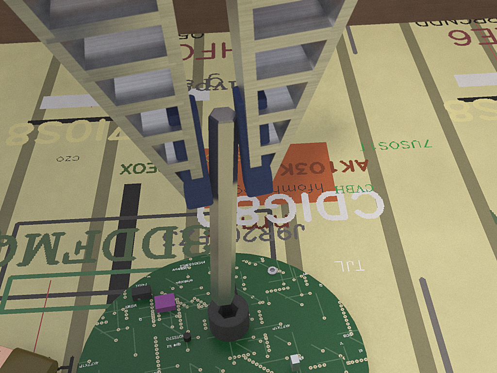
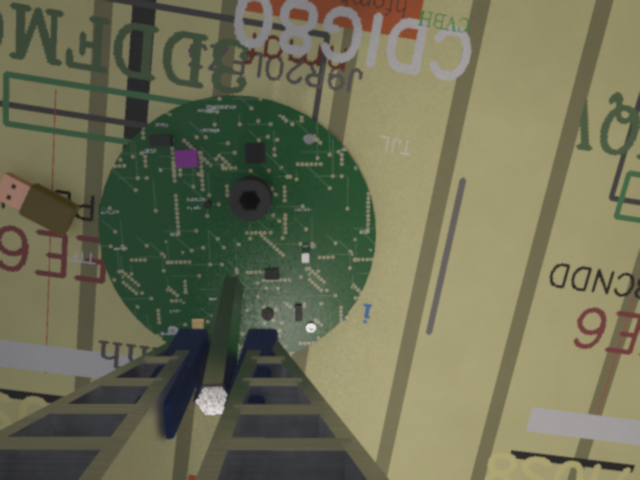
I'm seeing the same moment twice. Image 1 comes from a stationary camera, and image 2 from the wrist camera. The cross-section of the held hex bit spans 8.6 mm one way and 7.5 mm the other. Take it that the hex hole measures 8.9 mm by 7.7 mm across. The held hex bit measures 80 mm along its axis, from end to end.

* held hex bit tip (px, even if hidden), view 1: (222, 297)
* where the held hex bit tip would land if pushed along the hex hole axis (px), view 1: (229, 357)
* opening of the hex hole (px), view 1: (228, 309)
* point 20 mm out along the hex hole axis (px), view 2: (244, 210)
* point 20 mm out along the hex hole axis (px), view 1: (225, 280)
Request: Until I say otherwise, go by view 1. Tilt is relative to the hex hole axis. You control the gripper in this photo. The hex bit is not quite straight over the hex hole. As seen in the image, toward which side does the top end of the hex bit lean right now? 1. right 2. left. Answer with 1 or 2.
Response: 1
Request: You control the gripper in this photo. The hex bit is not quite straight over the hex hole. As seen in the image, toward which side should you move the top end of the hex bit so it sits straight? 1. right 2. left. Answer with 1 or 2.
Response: 2
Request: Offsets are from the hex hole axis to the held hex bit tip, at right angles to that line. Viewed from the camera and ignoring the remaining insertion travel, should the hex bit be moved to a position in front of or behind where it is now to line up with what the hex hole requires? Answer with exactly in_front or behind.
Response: behind
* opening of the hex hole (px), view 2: (249, 200)
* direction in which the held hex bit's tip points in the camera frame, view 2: [-0.11, -0.23, 0.97]
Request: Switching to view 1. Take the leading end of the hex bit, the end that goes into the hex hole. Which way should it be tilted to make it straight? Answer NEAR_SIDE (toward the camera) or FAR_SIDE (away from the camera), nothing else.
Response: FAR_SIDE
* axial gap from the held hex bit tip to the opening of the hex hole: 40.1 mm
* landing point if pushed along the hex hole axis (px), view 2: (243, 254)
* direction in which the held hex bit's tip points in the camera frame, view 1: [-0.03, 0.75, 0.66]
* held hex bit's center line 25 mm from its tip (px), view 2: (227, 311)
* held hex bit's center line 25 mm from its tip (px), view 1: (223, 250)
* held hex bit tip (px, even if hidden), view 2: (231, 286)
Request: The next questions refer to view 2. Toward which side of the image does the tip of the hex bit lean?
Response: Left
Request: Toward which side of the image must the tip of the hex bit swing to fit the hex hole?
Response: Right
